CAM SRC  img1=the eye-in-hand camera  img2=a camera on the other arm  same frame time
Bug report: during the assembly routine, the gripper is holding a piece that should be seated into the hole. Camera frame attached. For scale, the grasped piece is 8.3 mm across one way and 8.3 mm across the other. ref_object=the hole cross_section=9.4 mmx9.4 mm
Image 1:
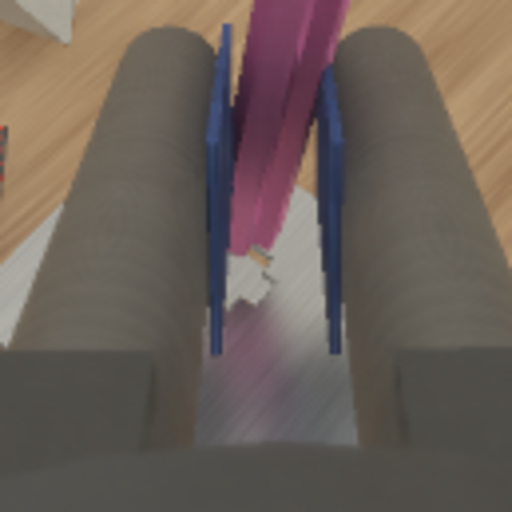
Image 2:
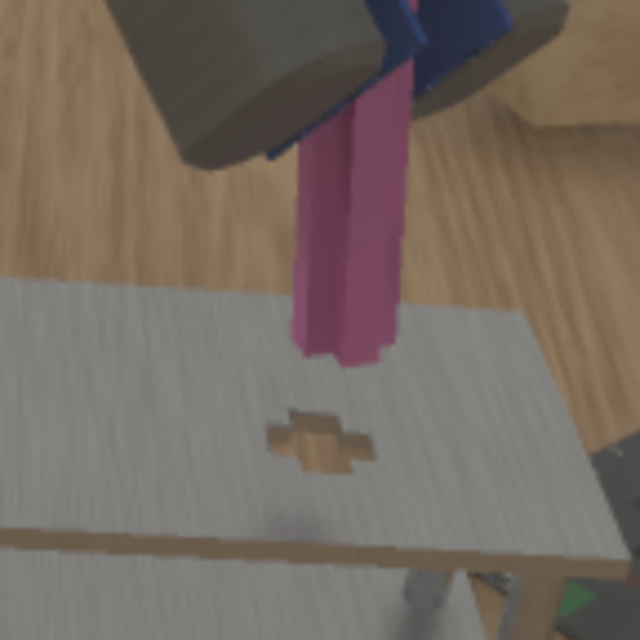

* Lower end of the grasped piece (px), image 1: (246, 226)
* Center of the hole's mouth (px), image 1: (237, 272)
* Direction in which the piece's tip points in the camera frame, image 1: [-0.13, 0.47, 0.87]
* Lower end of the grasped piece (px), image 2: (343, 341)
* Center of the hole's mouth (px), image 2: (322, 441)
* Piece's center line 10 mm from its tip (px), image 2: (349, 236)
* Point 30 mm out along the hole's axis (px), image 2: (376, 130)
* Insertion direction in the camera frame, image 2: [-0.06, 0.80, 0.60]
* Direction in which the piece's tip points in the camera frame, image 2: [0.05, 0.80, 0.60]
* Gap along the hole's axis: 11.1 mm
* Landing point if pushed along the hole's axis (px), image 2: (323, 450)
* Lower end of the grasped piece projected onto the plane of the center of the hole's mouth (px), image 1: (245, 264)

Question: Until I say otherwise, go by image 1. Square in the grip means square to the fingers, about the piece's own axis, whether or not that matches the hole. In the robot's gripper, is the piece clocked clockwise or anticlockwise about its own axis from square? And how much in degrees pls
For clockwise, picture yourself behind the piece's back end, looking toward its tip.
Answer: 27° clockwise

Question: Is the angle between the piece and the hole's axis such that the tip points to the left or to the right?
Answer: Left

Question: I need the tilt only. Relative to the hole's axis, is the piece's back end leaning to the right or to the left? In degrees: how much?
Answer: 5° right

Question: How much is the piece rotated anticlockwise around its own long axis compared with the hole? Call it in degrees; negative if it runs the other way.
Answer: 12

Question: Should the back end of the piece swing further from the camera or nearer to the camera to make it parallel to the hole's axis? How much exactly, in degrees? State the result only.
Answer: 4° further

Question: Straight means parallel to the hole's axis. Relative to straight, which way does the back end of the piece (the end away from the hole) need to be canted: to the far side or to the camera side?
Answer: Far side
